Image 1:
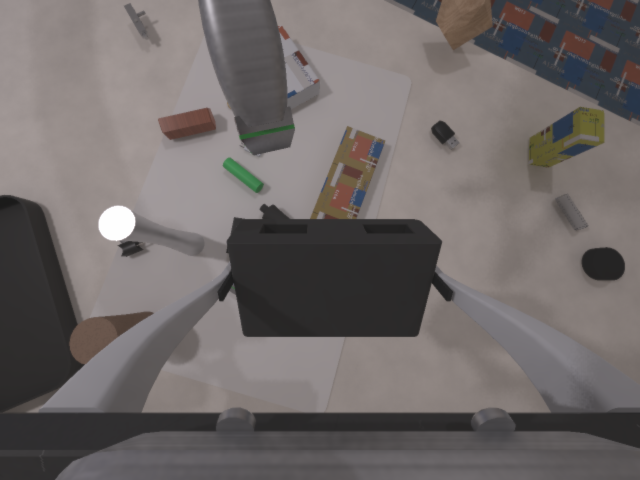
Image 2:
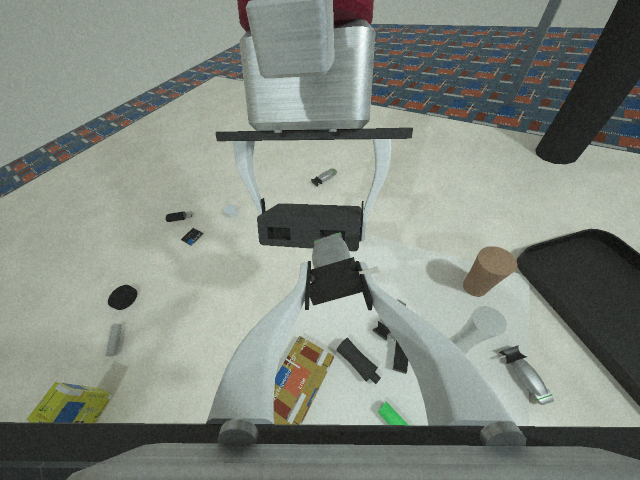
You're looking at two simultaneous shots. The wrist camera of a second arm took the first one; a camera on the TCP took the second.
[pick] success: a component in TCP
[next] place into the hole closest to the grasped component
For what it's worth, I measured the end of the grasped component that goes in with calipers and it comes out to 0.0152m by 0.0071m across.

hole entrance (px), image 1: (284, 228)
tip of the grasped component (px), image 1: (270, 150)
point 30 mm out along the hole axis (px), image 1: (279, 142)
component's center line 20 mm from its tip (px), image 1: (251, 70)
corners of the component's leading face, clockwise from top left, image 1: (252, 154), (286, 146), (290, 147), (253, 155)
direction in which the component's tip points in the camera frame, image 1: [0.18, 0.88, 0.44]
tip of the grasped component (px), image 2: (329, 239)
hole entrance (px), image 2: (332, 236)
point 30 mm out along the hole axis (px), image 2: (325, 253)
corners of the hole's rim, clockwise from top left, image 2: (320, 230), (344, 231), (344, 243), (320, 242)
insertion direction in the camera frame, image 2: [0.19, -0.35, 0.92]
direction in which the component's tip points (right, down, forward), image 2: [0.01, -0.36, 0.93]
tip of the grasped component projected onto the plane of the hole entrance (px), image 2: (334, 225)
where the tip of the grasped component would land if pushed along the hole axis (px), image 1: (277, 237)
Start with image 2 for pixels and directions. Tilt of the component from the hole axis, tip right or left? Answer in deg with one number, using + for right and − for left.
-10
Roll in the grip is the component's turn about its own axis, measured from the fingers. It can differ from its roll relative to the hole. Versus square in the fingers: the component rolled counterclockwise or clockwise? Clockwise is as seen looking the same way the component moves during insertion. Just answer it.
counterclockwise
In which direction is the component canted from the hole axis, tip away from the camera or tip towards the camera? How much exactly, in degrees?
away, 3°
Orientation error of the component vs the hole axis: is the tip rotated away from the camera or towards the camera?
away
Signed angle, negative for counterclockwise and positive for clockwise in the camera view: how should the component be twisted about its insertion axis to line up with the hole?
18°
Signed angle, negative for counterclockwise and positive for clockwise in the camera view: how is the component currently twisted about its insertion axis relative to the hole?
-18°
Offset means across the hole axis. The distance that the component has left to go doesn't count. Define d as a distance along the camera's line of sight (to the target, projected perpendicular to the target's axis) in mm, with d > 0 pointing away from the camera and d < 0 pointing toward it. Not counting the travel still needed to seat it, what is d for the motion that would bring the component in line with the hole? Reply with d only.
8.0
